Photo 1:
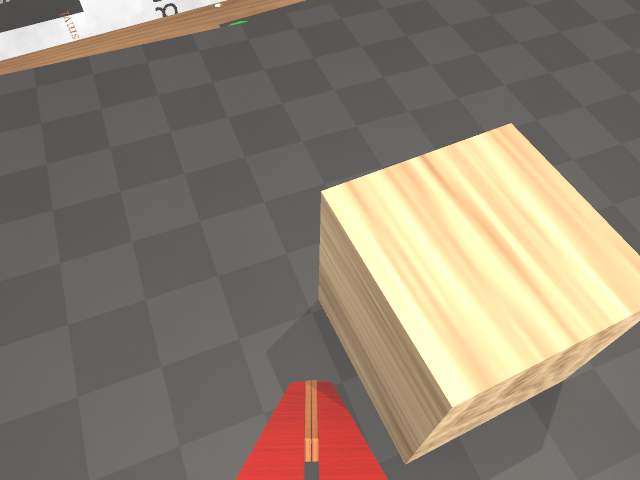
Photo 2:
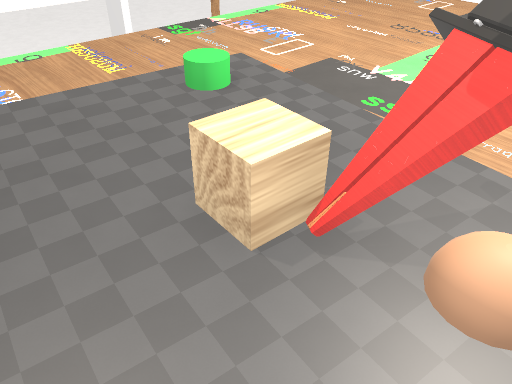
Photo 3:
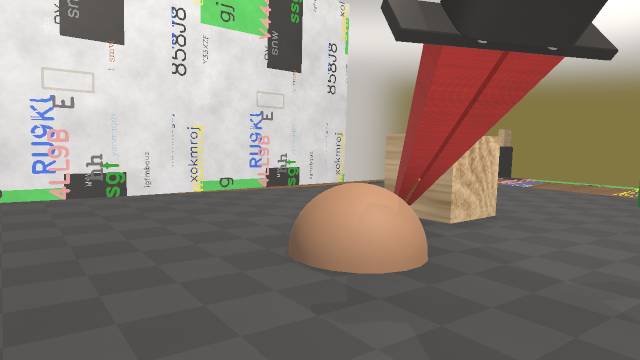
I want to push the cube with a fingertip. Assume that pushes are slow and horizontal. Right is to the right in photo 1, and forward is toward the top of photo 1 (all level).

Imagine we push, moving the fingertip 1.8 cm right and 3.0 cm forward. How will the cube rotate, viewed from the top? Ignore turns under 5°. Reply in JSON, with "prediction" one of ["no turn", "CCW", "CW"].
{"prediction": "CW"}

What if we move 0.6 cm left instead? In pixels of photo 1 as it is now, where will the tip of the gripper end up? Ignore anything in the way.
(288, 388)

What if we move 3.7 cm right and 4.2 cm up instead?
(488, 326)

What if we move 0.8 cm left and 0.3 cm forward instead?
(282, 380)

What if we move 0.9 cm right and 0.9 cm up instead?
(346, 379)
